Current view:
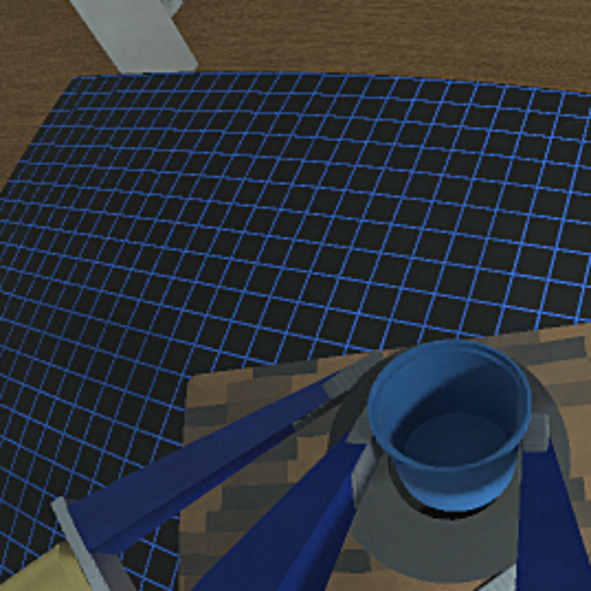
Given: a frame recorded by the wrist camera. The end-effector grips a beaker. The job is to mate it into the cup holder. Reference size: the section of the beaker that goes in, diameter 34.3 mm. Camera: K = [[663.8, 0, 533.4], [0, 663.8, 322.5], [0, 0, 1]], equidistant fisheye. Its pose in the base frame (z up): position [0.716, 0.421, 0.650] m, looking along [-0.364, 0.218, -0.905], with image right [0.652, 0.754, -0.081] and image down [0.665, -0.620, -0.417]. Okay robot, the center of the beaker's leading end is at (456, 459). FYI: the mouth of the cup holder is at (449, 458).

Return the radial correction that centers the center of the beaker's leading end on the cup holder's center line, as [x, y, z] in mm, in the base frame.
[-3.8, -1.7, 0.7]

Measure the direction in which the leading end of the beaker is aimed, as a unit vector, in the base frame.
[0.19, -0.29, -0.94]

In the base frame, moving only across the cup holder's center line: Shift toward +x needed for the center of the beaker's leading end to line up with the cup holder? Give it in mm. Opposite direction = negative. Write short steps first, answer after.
Move to the right ≈ -3.9 mm, along [0.64, 0.75, -0.12]
Move toward the bottom of the picture ≈ -1.8 mm, along [0.74, -0.66, -0.14]
x: -3.9 × 0.64 + -1.8 × 0.74 = -3.8 mm
=> -3.8

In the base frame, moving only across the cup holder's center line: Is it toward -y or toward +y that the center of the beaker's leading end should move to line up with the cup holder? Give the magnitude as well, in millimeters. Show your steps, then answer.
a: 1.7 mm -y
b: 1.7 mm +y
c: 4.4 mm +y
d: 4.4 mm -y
Move to the right ≈ -3.9 mm, along [0.64, 0.75, -0.12]
Move toward the bottom of the picture ≈ -1.8 mm, along [0.74, -0.66, -0.14]
y: -3.9 × 0.75 + -1.8 × -0.66 = -1.7 mm
=> a

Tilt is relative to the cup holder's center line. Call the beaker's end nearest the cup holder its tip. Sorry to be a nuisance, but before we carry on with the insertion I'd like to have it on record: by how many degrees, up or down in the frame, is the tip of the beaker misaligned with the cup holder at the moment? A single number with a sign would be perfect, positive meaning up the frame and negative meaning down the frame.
-27°

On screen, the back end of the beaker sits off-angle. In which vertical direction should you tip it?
Down

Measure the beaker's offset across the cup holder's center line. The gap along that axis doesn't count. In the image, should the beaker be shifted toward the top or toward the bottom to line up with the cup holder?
Toward the top

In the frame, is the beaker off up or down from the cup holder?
down
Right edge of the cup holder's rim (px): (511, 459)
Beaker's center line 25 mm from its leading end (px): (449, 407)
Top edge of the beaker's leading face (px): (460, 411)
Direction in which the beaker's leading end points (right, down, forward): [-0.02, 0.69, 0.72]

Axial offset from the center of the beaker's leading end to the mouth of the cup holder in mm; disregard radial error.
Can't tell exactly when looking along the axis: about 13 to 35 mm. A look from the side would settle it.
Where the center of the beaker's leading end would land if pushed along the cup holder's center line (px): (461, 464)
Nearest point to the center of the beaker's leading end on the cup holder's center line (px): (443, 452)
